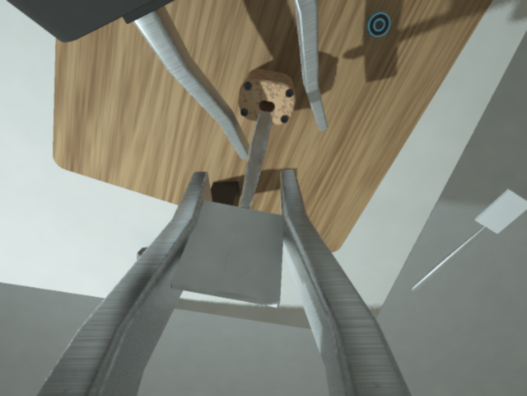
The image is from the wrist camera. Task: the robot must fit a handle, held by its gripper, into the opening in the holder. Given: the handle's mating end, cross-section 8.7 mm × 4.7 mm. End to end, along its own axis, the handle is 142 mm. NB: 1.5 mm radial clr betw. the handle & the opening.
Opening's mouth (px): (266,106)
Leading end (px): (265,114)
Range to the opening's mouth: 24.0 cm
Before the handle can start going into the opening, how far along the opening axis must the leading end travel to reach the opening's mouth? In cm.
Can't tell exactly from nearly end-on: probably 2.1 to 4.6 cm. A side view would settle it.
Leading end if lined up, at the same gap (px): (265,118)
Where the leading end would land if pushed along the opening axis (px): (267,103)
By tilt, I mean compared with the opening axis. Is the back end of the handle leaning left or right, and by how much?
Left, 2°
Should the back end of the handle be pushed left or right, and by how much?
Right, 2°
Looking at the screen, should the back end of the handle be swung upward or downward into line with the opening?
upward
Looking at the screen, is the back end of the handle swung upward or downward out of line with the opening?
downward
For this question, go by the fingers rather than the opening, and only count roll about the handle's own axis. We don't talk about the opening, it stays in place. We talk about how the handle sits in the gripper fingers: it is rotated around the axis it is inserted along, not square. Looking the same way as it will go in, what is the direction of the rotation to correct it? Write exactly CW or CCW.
CCW
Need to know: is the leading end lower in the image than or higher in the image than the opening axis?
Higher
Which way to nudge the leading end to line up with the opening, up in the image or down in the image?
Down
